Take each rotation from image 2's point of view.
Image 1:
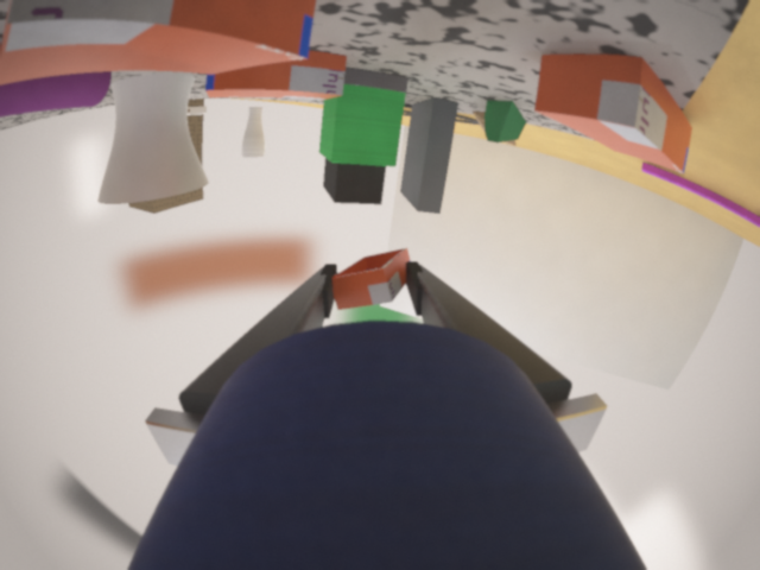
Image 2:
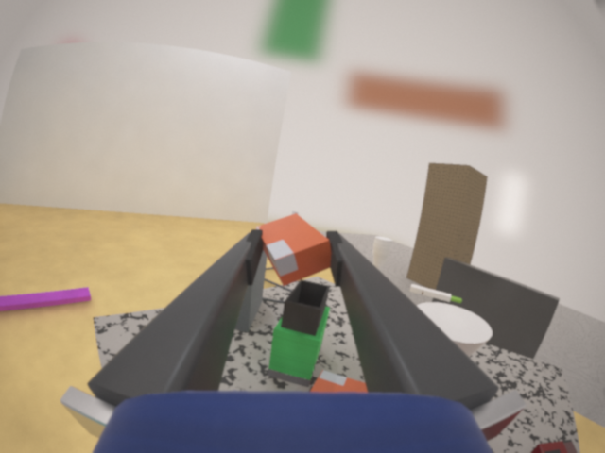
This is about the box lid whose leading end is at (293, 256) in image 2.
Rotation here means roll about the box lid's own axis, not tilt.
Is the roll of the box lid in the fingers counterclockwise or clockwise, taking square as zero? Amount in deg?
20° counterclockwise
